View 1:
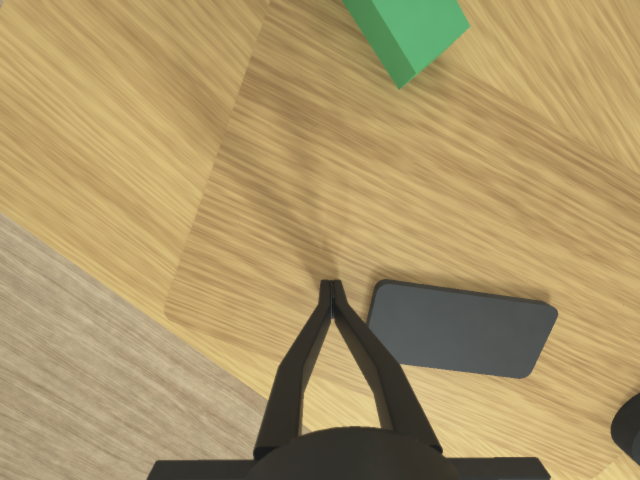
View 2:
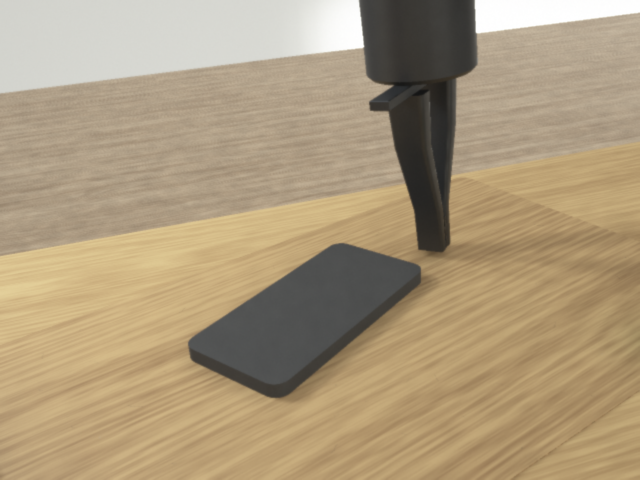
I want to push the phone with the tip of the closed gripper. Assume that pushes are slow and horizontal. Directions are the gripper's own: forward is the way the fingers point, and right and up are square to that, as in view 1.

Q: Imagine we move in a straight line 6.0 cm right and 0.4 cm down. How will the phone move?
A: It slides, and turns clockwise by about 5° (seen from above).

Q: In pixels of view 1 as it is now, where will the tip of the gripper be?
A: [406, 294]

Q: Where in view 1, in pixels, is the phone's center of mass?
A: [455, 330]

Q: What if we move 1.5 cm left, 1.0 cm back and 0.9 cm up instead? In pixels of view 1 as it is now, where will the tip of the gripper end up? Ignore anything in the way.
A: [311, 286]
